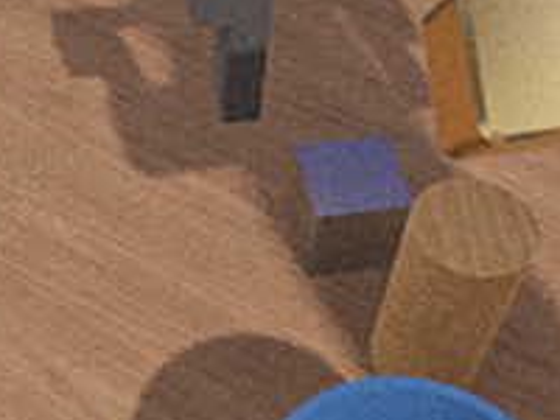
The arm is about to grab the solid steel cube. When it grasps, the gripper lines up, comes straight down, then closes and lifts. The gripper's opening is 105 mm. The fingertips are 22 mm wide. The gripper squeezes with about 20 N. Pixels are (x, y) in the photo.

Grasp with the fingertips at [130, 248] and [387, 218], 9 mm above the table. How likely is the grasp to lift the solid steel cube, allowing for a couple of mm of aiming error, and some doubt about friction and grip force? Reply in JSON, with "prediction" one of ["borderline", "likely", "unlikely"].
{"prediction": "borderline"}
